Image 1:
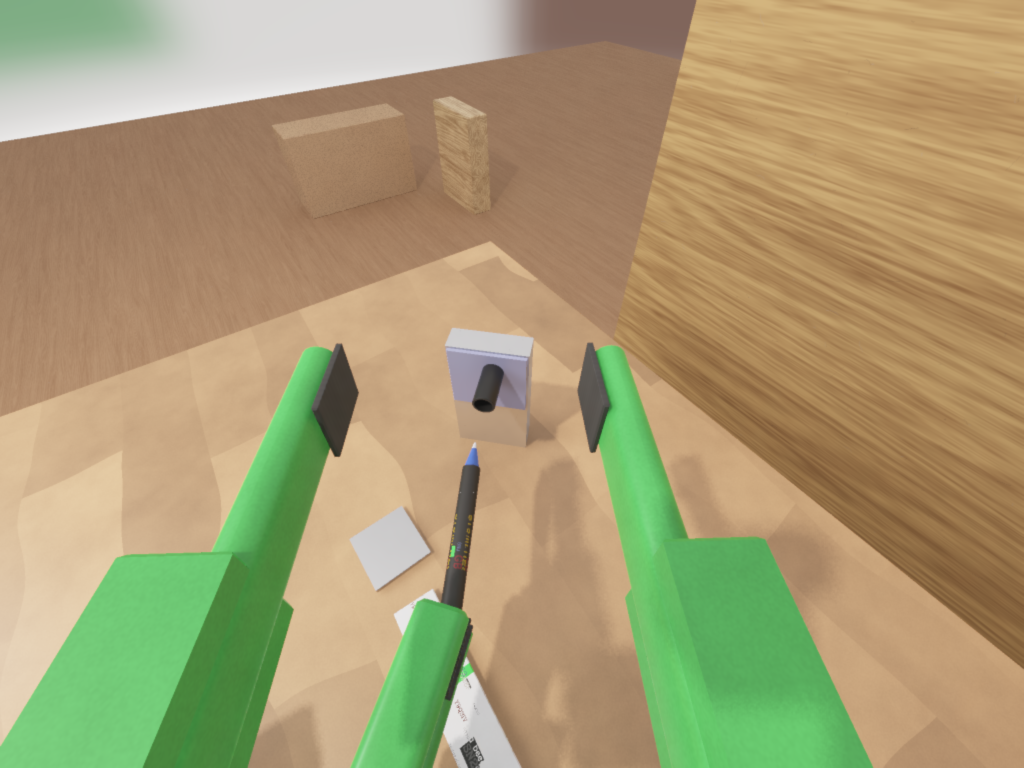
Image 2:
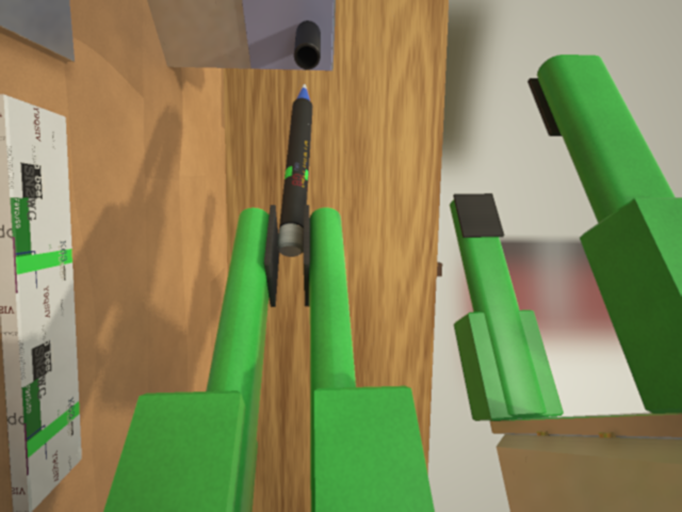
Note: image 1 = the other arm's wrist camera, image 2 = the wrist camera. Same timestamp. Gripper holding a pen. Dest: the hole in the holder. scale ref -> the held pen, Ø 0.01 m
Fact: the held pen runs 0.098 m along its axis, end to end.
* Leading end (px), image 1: [475, 442]
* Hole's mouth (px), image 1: [483, 405]
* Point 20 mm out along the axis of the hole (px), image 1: [475, 432]
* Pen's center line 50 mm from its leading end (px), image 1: [462, 528]
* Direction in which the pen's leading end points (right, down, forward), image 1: [0.07, -0.77, 0.63]
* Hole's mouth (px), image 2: [307, 57]
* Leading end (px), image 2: [304, 85]
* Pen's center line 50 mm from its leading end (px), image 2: [298, 156]
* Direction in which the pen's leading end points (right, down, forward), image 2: [0.02, -0.84, 0.53]
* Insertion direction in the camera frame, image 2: [-0.02, -0.78, 0.63]
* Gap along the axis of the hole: 26.7 mm
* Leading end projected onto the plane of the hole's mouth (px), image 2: [305, 59]
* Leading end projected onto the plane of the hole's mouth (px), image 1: [485, 406]
